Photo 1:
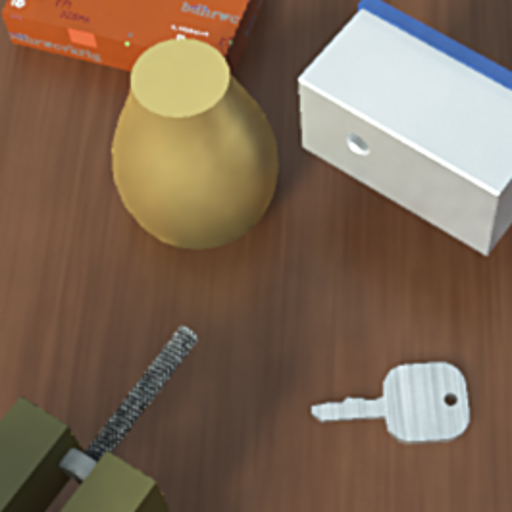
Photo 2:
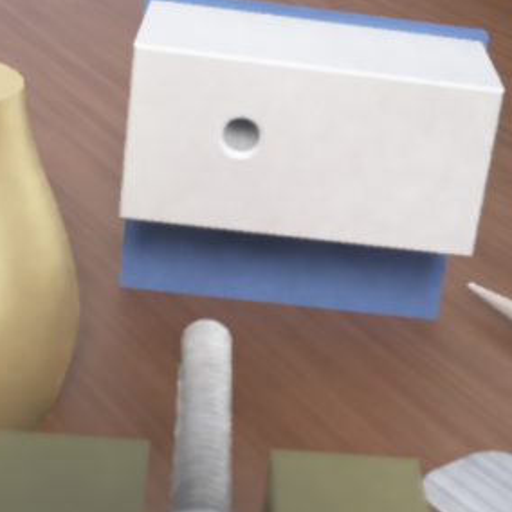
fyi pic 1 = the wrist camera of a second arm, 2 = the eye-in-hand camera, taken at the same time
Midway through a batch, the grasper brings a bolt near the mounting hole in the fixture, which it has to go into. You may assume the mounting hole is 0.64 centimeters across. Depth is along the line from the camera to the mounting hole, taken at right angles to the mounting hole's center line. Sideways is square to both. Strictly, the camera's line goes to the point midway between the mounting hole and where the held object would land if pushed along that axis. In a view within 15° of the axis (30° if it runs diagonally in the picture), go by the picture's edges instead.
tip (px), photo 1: [189, 333]
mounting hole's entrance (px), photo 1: [357, 144]
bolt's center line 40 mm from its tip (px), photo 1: [89, 463]
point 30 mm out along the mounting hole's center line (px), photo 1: [291, 221]
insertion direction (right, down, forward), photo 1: [0.56, -0.71, 0.42]
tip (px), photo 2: [206, 339]
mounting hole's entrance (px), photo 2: [241, 136]
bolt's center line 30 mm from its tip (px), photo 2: [200, 494]
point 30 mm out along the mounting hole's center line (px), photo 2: [234, 205]
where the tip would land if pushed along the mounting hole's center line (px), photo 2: [230, 139]
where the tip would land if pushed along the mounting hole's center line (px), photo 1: [352, 142]

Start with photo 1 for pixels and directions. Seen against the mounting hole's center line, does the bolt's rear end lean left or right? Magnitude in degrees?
right, 3 deg

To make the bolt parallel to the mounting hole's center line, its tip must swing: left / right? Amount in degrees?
right, 3 deg

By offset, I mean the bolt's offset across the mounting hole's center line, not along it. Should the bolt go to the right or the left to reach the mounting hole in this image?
The right

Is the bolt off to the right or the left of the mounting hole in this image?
The left

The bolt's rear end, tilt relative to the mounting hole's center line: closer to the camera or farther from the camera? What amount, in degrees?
farther, 1 deg

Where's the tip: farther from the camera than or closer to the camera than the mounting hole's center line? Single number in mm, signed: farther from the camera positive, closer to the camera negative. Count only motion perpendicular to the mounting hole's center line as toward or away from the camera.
1.3

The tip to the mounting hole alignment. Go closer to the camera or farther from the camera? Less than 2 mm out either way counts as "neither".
neither

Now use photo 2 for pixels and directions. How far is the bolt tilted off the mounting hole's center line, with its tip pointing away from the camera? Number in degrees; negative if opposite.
-2
